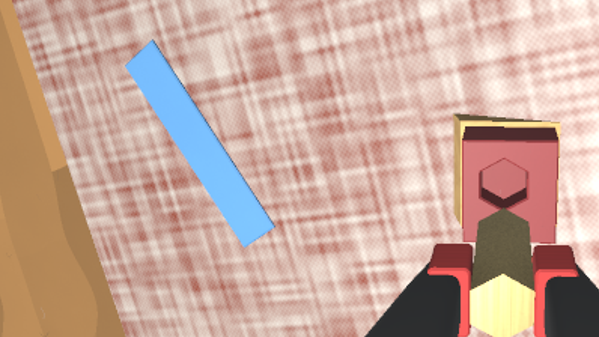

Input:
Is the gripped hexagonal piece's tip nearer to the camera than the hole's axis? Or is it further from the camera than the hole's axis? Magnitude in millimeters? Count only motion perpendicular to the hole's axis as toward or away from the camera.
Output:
Further, 3 mm
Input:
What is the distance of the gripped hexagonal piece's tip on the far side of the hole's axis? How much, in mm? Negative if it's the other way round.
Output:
3
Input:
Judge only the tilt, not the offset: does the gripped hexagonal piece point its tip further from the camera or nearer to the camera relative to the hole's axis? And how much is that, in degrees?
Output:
0°
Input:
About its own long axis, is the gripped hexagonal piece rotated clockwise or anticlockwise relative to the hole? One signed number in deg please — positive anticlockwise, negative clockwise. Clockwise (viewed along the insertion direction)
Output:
0
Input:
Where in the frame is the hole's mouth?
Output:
[503, 185]
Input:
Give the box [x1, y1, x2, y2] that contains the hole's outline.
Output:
[480, 161, 527, 209]
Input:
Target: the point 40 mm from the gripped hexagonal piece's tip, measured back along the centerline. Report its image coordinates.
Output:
[502, 304]
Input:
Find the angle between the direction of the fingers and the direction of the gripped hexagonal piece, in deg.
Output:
0°
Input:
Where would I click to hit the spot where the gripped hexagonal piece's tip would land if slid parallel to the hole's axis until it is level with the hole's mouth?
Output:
[504, 194]
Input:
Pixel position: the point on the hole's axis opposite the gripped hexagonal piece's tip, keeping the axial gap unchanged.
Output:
[503, 225]
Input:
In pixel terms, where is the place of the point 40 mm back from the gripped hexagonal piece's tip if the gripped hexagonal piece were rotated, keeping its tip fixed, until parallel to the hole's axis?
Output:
[502, 304]
